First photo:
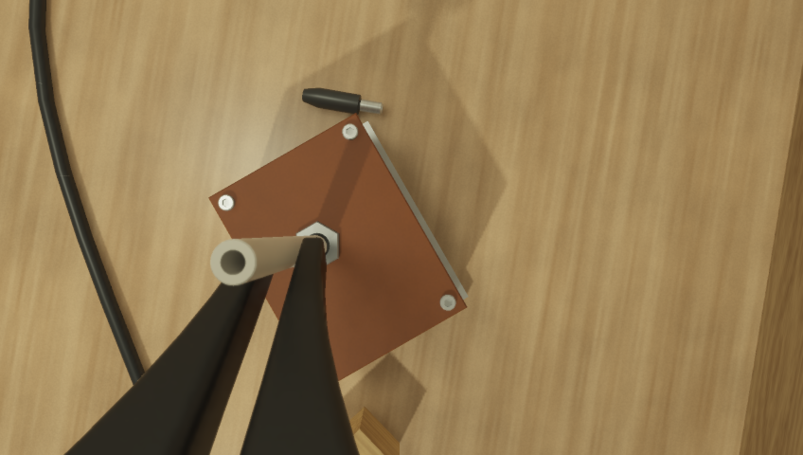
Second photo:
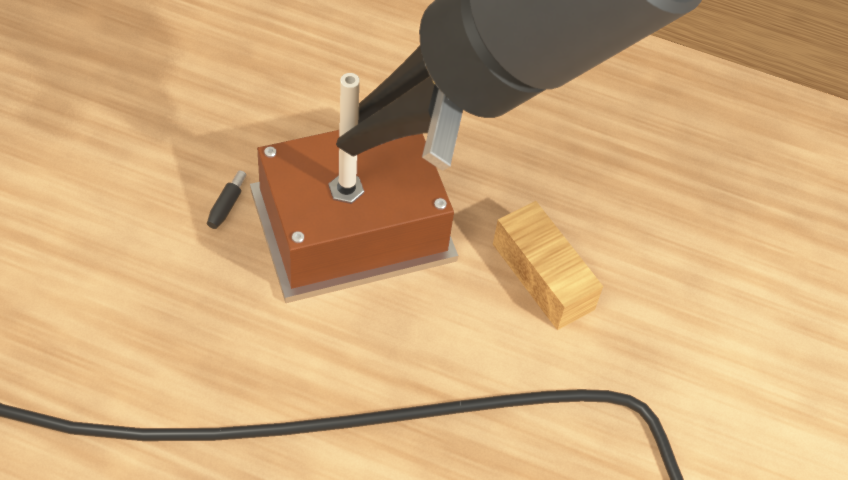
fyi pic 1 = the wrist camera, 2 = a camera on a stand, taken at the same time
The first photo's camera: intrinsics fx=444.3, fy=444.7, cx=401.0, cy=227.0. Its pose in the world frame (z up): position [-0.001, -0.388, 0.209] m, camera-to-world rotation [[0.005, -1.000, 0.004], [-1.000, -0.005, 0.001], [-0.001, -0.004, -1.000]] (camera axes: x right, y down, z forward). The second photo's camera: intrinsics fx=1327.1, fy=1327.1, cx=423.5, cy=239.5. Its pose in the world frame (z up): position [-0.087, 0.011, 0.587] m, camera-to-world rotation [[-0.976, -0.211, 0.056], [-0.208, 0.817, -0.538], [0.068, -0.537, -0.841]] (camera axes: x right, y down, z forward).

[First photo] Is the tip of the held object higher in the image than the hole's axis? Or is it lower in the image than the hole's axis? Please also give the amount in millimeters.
0.3 mm lower
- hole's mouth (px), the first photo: x=316, y=245
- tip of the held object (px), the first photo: x=314, y=247
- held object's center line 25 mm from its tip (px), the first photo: x=298, y=250
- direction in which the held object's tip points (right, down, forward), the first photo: [0.00, 0.01, 1.00]
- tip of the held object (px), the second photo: x=347, y=180
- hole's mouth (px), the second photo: x=346, y=187
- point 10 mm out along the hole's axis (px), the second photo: x=346, y=175
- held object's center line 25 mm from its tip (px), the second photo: x=348, y=150
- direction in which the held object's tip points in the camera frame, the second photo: [-0.06, 0.54, 0.84]
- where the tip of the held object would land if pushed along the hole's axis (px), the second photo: x=347, y=186
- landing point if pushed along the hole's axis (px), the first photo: x=317, y=246
